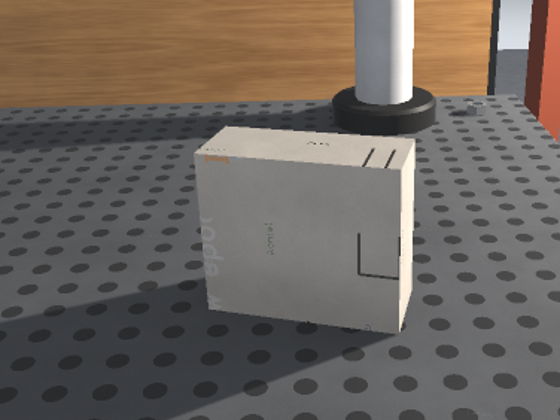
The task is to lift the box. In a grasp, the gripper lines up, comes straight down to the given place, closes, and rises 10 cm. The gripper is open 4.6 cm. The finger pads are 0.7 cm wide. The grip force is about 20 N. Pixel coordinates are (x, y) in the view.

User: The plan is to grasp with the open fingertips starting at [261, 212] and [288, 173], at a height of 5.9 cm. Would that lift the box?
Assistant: Yes
